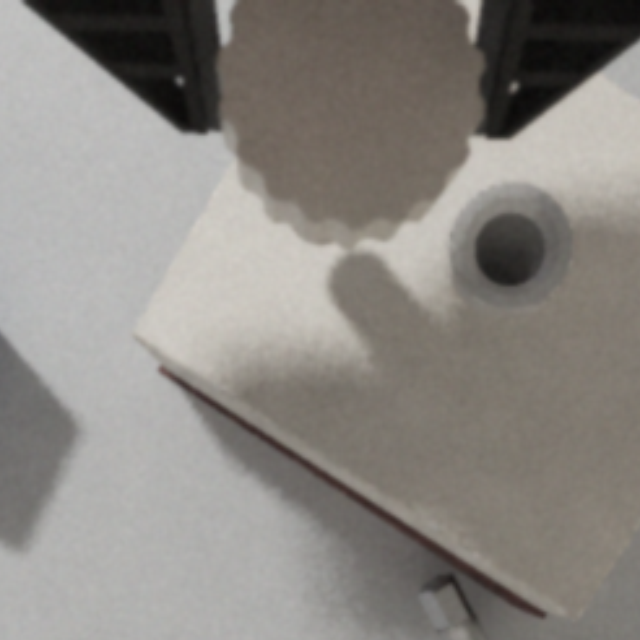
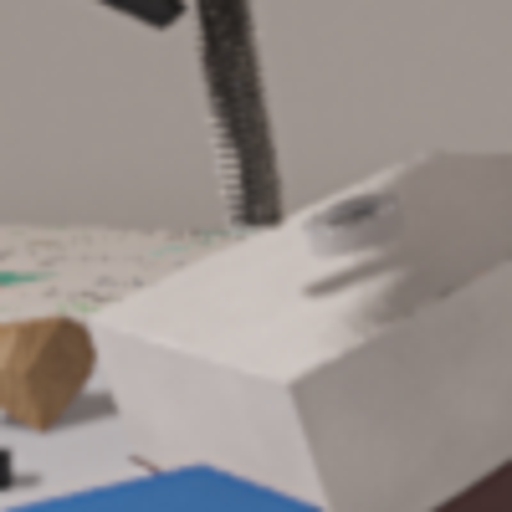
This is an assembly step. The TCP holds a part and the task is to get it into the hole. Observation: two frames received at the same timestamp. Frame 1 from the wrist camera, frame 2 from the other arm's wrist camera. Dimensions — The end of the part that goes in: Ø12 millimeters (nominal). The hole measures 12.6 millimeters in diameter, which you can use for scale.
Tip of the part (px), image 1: (319, 207)
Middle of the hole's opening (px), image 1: (511, 246)
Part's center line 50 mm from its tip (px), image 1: (348, 104)
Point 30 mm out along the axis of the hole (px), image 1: (546, 179)
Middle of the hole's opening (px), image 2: (350, 210)
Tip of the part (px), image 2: (258, 226)
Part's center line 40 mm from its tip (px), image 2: (222, 14)
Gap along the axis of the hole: 10 mm
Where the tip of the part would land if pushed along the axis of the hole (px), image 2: (274, 275)
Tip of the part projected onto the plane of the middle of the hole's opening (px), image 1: (321, 228)

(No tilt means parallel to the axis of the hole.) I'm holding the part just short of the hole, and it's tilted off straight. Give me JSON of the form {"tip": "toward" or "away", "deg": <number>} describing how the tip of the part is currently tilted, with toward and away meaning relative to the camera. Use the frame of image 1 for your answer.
{"tip": "away", "deg": 5}

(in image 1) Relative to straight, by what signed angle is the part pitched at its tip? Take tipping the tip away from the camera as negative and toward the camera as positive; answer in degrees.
-5°

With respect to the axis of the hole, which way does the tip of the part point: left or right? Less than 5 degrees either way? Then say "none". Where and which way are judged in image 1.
Left
